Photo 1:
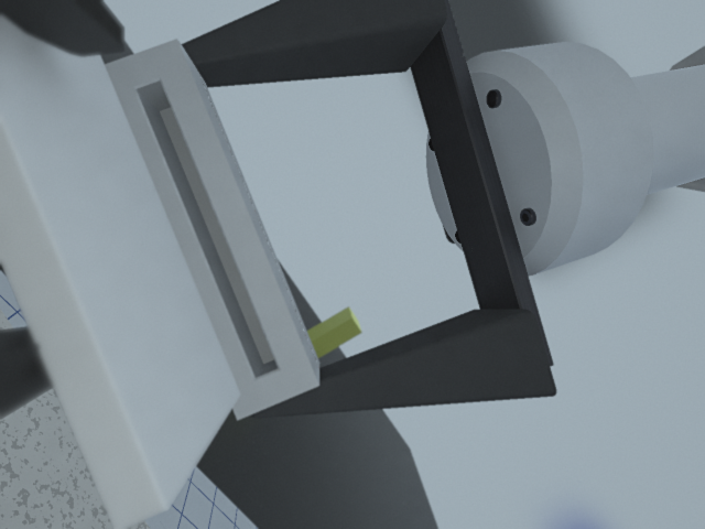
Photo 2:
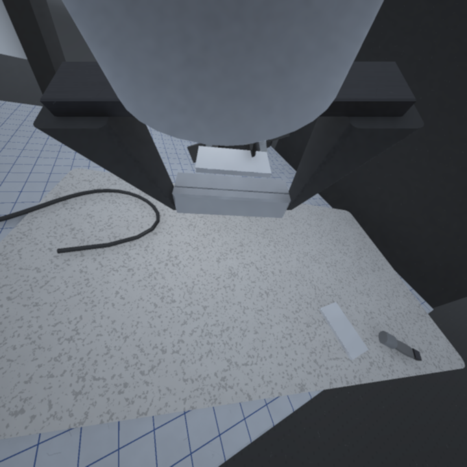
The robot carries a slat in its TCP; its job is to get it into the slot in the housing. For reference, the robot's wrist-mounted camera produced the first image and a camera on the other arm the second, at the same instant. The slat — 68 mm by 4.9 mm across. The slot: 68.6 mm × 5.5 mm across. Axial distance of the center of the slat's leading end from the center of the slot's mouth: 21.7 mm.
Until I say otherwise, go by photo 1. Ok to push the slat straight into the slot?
No. Move the slat 4 mm nearer to the camera. Then push it straight in.
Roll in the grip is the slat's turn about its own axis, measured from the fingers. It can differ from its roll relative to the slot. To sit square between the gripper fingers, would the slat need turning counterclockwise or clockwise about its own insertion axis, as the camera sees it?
Clockwise
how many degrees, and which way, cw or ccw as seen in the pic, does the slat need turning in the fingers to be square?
21.6° cw
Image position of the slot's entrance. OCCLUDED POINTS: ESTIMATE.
[207, 230]
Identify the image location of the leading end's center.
[150, 214]
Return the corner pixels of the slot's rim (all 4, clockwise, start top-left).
[135, 88], [159, 79], [278, 369], [255, 378]
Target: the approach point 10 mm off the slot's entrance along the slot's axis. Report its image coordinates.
[194, 226]
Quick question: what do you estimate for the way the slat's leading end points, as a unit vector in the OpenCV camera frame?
[-0.07, 0.00, 1.00]
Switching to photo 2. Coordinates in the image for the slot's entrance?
[232, 186]
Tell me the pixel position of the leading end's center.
[233, 172]
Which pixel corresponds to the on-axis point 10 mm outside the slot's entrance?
[231, 178]
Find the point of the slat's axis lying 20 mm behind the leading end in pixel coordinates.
[233, 160]
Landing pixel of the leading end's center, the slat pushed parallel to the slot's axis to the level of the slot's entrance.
[234, 189]
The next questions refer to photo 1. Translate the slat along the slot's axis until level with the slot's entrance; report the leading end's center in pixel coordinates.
[189, 226]
